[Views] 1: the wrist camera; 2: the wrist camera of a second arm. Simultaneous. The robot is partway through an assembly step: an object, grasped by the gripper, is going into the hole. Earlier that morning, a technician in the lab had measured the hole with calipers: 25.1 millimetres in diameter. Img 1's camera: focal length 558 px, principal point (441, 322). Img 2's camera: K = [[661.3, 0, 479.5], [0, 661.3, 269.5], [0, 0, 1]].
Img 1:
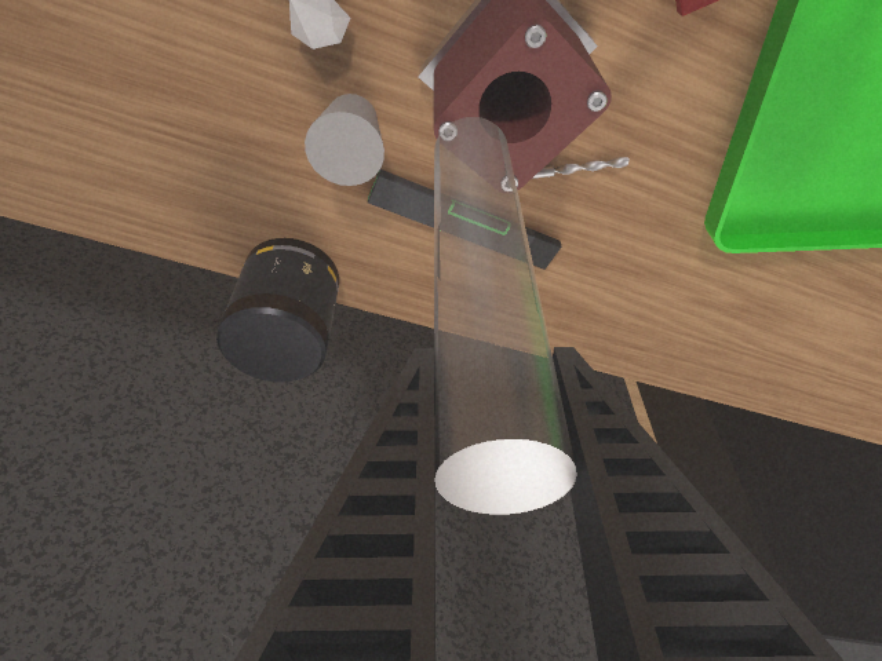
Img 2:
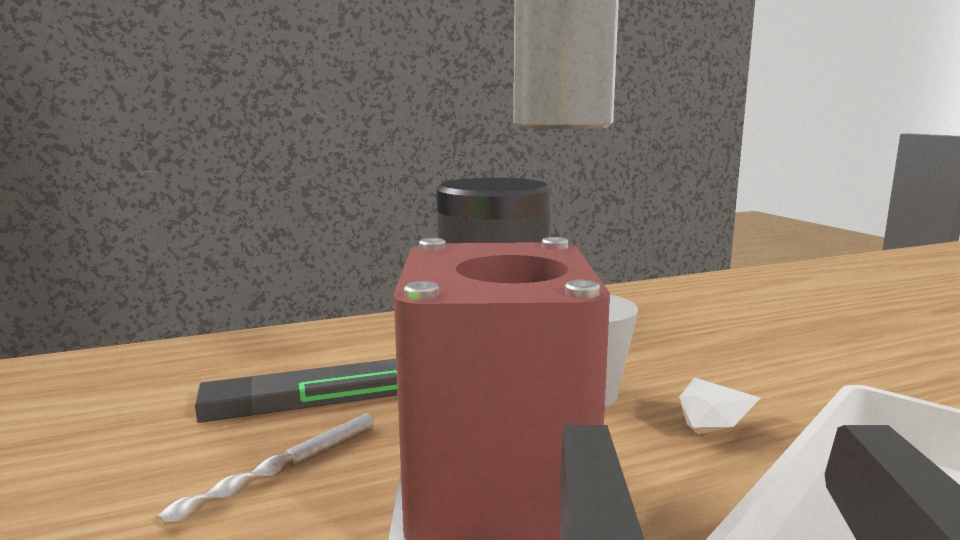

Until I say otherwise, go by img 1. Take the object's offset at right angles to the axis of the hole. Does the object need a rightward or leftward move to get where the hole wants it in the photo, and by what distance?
Rightward, 16.3 mm

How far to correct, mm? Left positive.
-16.3 mm

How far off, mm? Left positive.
16.3 mm
